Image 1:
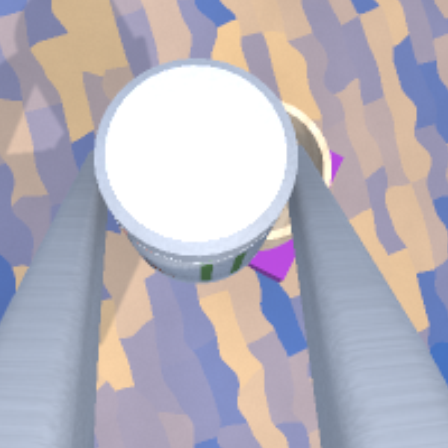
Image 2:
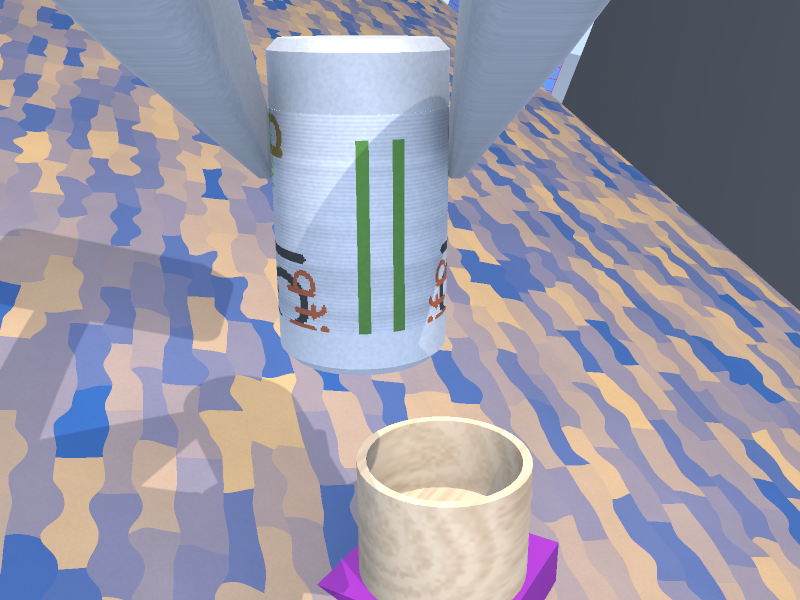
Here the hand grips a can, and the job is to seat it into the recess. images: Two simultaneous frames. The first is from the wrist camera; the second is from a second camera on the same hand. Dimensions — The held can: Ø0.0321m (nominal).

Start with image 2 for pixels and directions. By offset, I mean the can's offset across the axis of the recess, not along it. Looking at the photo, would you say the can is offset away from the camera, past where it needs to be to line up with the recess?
No

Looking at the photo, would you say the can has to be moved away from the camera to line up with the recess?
Yes

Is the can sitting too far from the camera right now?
No

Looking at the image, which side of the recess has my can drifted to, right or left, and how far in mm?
Left, 17 mm

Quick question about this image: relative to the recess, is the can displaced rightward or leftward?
It's displaced leftward.
